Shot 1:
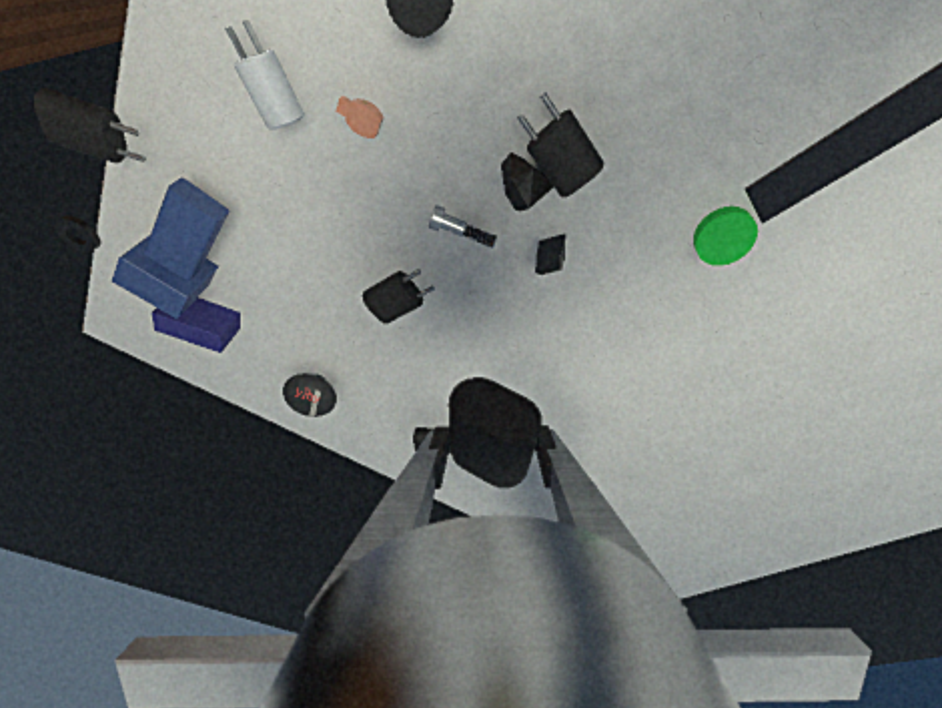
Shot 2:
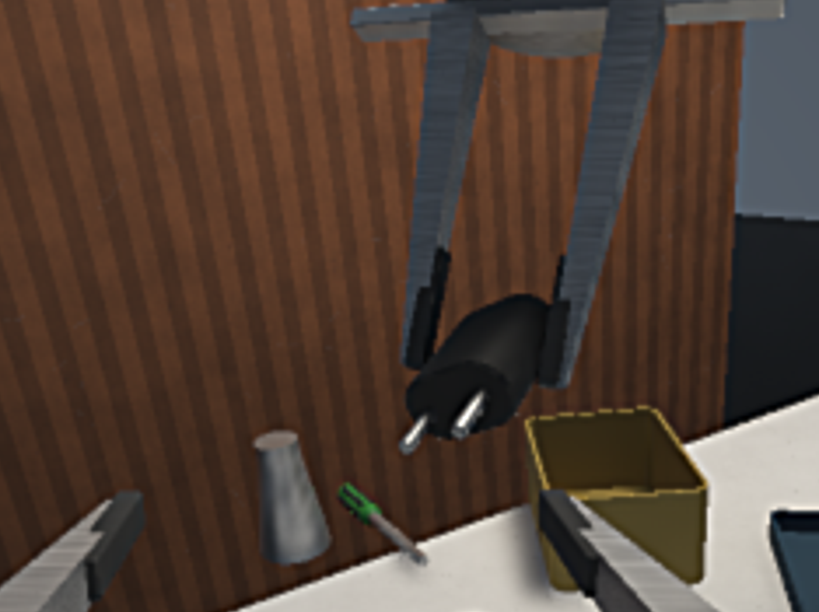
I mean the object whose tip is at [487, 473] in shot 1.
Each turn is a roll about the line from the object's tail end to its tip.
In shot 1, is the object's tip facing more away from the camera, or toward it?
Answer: Away
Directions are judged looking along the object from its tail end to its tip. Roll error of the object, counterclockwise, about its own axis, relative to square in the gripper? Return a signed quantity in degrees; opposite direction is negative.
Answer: -30
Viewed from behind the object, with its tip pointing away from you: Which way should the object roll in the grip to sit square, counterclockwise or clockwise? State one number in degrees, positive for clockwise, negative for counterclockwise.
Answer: -30
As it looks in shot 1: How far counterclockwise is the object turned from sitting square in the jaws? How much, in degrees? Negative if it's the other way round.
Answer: -30
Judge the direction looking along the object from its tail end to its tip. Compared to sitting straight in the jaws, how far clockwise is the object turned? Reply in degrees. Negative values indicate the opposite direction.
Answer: 30
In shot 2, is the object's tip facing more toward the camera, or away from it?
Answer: Toward
